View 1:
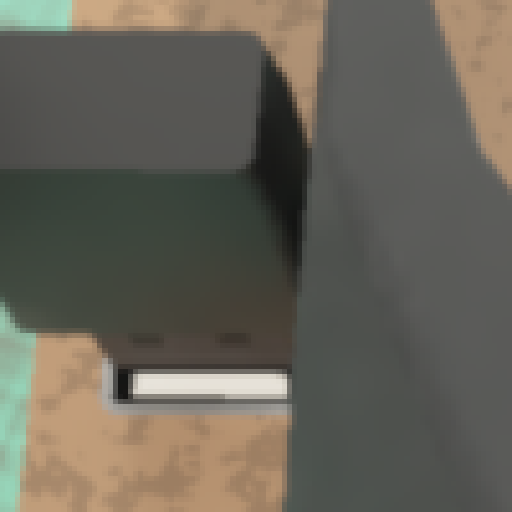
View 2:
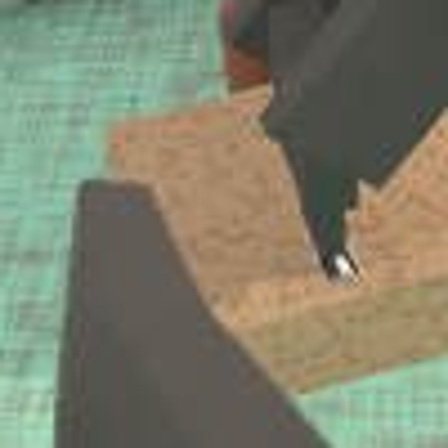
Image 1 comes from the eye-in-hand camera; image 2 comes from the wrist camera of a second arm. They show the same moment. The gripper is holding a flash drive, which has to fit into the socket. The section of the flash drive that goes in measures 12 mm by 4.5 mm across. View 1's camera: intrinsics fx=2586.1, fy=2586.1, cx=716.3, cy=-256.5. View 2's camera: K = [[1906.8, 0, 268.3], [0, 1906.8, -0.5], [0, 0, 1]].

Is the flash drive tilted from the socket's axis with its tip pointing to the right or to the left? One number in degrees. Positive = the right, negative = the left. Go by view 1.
6
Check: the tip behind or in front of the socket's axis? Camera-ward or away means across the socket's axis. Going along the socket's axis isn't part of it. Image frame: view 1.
behind
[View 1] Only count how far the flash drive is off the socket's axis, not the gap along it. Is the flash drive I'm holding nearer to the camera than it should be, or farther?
It's farther than it should be.
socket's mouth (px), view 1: (211, 367)
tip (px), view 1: (208, 332)
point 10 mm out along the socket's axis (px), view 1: (203, 319)
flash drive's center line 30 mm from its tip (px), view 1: (121, 160)
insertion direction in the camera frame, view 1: [-0.12, 0.50, 0.86]
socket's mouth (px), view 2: (332, 251)
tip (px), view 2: (324, 232)
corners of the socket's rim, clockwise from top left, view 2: (306, 231), (335, 223), (359, 272), (329, 280)
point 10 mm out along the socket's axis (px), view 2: (326, 201)
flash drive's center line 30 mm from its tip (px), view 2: (311, 85)
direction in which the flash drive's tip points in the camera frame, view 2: [0.08, 0.77, 0.63]
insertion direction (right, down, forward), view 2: [0.11, 0.83, 0.55]
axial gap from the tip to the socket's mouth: 4.2 mm
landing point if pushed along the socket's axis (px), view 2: (326, 253)
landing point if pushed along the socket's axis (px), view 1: (212, 352)
